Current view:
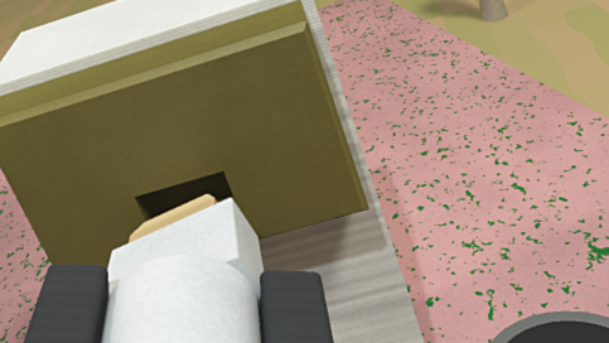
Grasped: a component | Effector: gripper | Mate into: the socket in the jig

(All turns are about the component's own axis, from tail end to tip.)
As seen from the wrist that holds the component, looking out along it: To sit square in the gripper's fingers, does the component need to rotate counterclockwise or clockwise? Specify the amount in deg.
30° clockwise
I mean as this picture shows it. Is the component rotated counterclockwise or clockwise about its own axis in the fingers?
Counterclockwise
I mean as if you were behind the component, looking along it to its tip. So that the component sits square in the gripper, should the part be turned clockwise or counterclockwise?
Clockwise
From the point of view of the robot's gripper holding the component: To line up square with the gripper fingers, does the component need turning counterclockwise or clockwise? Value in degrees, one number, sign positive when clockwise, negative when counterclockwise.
30
